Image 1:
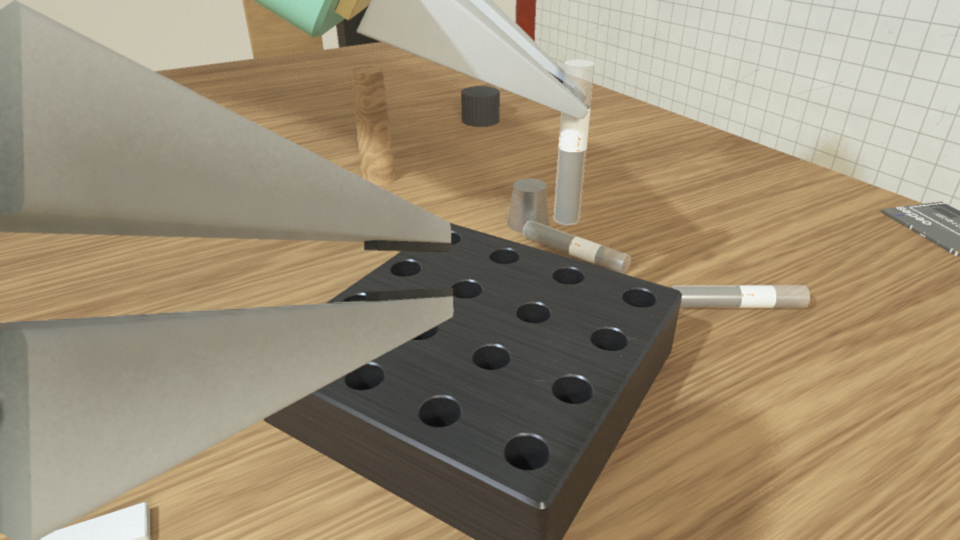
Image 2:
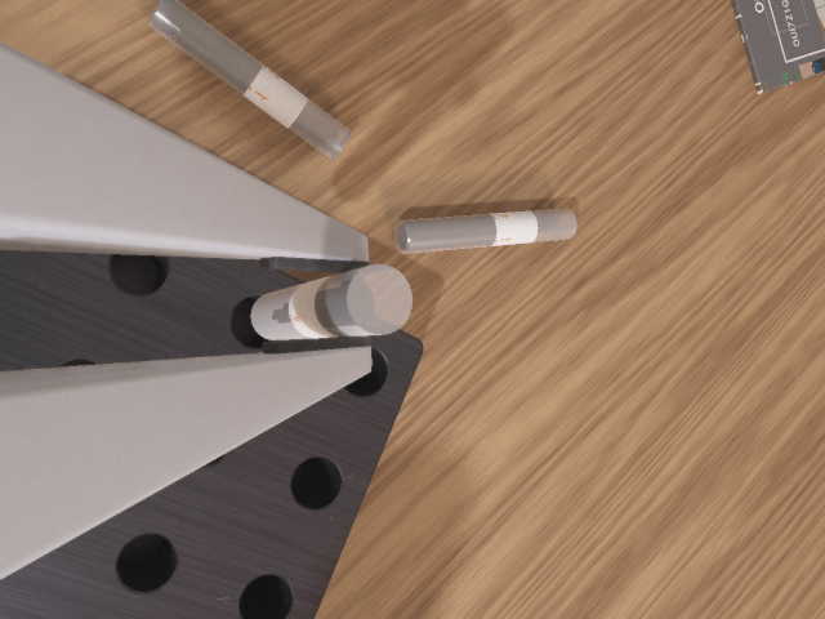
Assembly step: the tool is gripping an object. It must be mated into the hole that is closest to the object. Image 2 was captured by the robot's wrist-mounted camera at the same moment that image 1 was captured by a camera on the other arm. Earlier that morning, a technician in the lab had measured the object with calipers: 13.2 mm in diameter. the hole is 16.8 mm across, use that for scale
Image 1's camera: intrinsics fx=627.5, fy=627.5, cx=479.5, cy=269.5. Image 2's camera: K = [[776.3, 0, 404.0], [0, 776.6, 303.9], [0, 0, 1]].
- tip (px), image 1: (566, 220)
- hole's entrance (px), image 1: (568, 275)
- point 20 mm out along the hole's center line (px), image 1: (570, 242)
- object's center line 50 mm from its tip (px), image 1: (574, 124)
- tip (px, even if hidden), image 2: (273, 316)
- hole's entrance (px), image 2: (258, 321)
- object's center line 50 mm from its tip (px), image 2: (331, 307)
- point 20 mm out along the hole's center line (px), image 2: (274, 320)
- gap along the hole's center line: 32.0 mm
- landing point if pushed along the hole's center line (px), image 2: (248, 318)
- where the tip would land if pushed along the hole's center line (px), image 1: (562, 274)
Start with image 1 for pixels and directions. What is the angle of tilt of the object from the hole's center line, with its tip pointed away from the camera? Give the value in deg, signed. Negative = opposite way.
-1
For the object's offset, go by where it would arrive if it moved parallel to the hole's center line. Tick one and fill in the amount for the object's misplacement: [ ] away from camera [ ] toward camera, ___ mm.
Away from camera, 0.8 mm
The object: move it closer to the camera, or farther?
Closer
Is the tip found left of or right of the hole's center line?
left
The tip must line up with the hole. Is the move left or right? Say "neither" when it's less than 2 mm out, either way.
right
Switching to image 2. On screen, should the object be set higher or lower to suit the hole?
lower
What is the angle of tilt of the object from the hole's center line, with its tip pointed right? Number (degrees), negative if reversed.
-1
